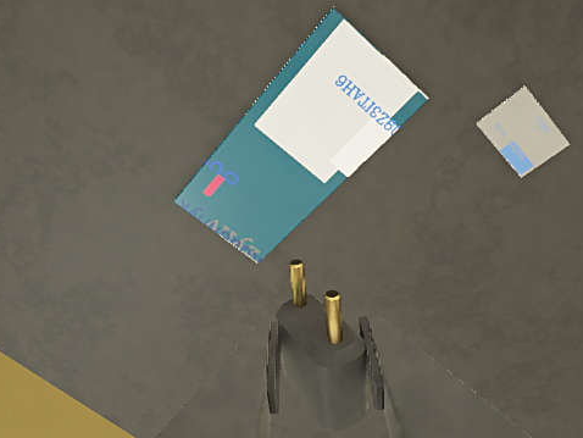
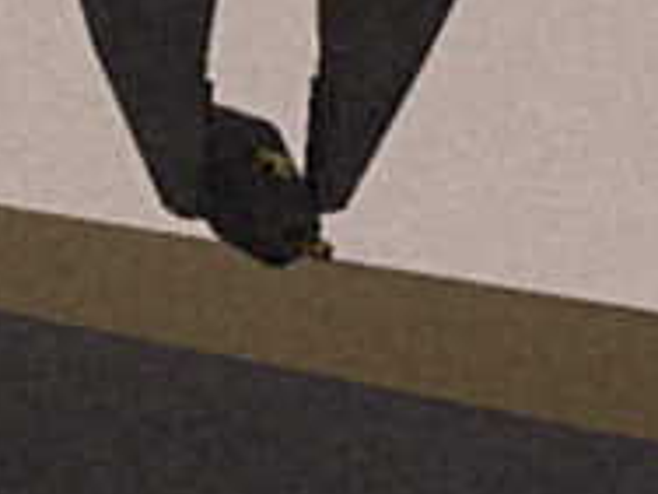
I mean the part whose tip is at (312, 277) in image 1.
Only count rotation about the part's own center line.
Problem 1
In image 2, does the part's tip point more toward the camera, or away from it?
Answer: toward
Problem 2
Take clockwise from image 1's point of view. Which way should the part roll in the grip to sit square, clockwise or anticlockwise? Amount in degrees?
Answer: 29.5° clockwise
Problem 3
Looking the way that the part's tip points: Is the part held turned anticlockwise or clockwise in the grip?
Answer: clockwise
